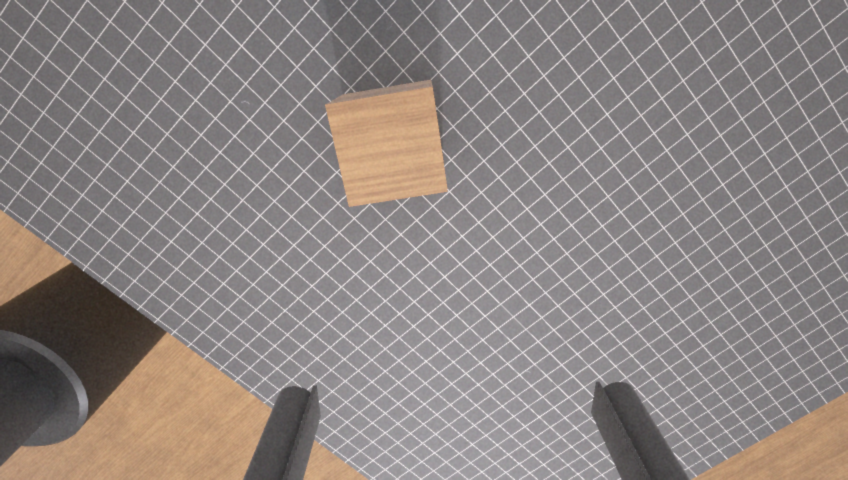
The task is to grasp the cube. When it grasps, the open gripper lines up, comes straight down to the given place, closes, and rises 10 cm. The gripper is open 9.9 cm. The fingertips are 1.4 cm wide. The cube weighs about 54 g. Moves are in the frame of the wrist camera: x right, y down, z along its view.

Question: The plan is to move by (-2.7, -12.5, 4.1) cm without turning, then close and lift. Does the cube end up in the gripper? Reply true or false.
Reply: true

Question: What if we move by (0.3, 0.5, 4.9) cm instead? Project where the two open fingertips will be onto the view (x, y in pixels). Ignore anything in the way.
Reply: (349, 374) and (560, 371)

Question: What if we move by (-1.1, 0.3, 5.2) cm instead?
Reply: (321, 369) and (530, 366)

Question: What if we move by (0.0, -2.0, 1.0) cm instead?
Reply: (325, 338) and (583, 334)

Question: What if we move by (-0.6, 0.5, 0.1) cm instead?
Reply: (303, 413) and (575, 410)

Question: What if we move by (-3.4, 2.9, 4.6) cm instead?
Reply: (269, 428) and (483, 425)

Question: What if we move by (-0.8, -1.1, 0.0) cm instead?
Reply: (296, 371) and (570, 367)

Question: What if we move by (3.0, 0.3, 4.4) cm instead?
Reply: (405, 373) and (622, 370)
